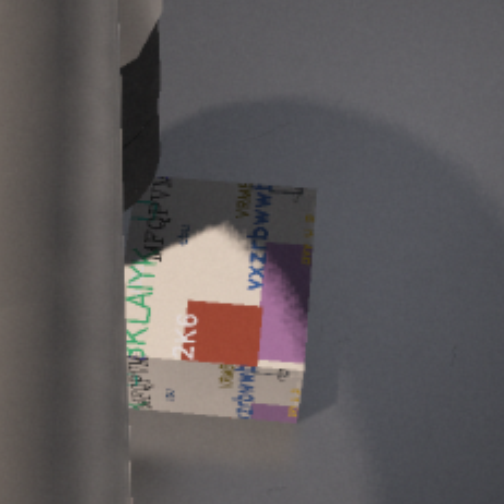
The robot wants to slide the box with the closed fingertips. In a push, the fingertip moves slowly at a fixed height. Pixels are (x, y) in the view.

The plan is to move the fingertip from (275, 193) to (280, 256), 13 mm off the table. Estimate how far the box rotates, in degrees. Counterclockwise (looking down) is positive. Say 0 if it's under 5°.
-14
